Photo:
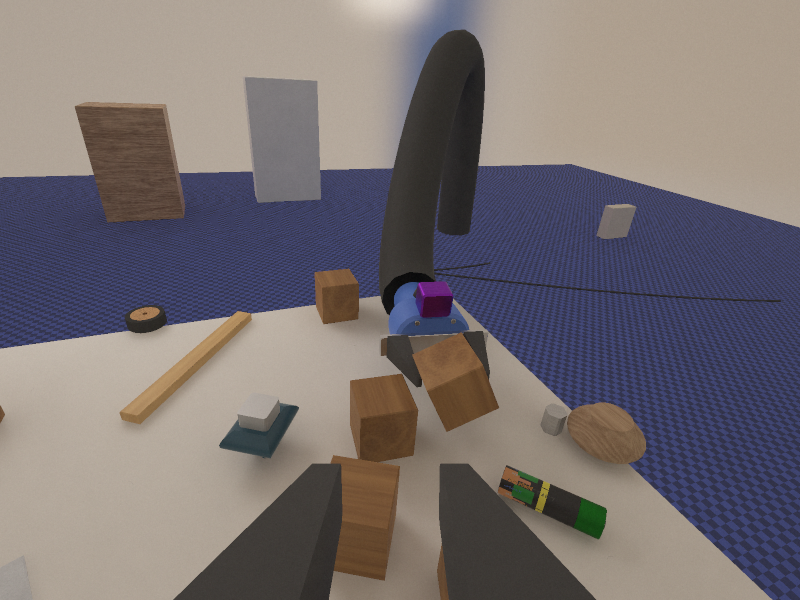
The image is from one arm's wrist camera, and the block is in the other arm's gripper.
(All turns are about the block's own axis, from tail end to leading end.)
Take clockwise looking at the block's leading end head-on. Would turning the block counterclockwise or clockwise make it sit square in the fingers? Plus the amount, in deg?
Clockwise, 25 degrees
